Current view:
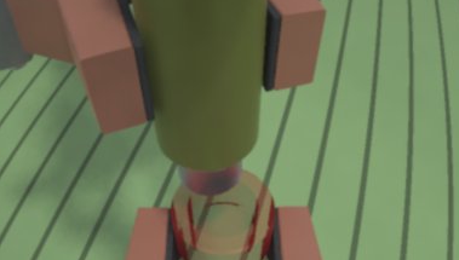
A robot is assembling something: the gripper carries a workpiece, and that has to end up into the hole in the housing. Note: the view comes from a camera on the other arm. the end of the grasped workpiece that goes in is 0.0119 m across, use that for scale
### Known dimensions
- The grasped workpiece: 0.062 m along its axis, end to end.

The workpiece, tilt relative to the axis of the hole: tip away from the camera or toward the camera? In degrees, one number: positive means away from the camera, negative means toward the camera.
-1
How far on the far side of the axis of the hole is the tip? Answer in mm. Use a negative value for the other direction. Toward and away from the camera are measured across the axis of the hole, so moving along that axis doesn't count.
4.6
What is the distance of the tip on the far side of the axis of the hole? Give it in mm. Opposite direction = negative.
4.6
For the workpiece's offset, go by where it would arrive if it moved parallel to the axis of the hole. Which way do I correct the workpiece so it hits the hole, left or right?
right
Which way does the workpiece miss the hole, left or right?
left
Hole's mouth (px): (222, 206)
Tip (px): (210, 170)
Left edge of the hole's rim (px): (187, 207)
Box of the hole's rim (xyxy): [187, 177, 258, 237]
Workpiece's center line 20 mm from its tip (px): (205, 91)
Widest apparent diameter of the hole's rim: 71 px
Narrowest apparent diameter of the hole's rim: 60 px
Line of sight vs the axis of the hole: 32°
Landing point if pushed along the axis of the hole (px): (210, 186)
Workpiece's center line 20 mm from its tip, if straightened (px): (206, 92)
